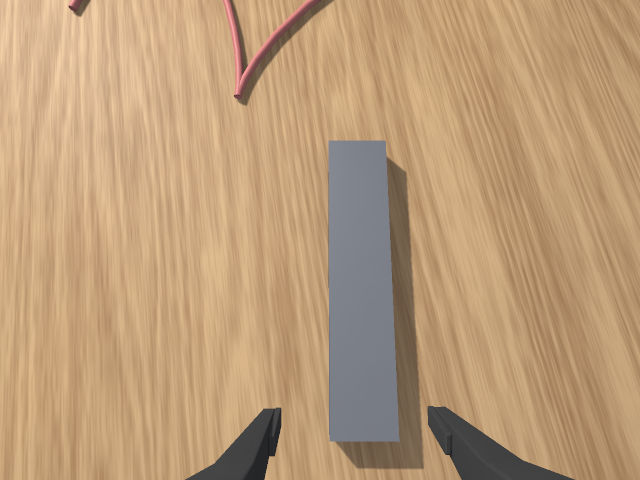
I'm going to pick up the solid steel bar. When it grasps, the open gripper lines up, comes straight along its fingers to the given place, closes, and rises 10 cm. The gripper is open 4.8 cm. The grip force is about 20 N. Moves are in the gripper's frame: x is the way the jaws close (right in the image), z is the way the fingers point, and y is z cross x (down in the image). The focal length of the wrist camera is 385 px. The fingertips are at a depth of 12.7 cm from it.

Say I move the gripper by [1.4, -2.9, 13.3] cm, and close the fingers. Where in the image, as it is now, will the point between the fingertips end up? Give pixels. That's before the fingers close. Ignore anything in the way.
[358, 282]

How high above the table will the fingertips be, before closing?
0.8 cm

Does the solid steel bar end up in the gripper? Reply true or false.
true

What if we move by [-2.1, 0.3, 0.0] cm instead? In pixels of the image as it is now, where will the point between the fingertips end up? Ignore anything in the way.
[292, 424]

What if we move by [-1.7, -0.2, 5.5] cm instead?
[307, 358]

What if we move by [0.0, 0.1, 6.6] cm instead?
[343, 357]

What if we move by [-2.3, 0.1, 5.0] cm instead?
[294, 367]

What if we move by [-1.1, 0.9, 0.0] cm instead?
[319, 442]

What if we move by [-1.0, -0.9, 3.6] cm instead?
[324, 354]

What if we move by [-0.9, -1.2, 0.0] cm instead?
[326, 378]

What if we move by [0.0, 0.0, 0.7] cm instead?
[352, 405]
